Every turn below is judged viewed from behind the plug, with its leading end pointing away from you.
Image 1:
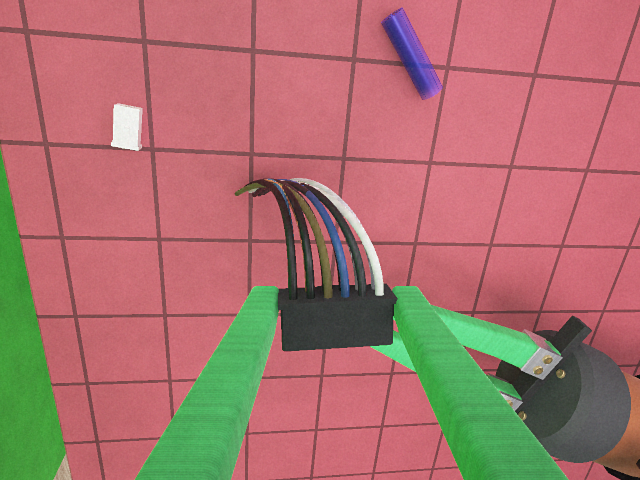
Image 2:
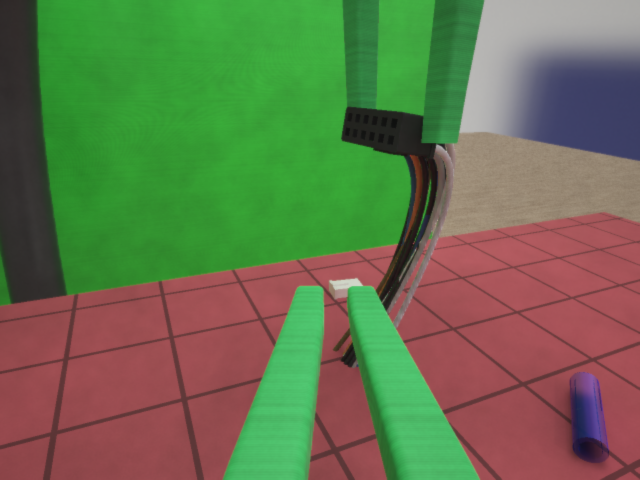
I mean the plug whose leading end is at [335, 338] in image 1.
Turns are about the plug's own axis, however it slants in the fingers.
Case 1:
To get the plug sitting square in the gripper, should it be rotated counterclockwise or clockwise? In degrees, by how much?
Clockwise, 6°
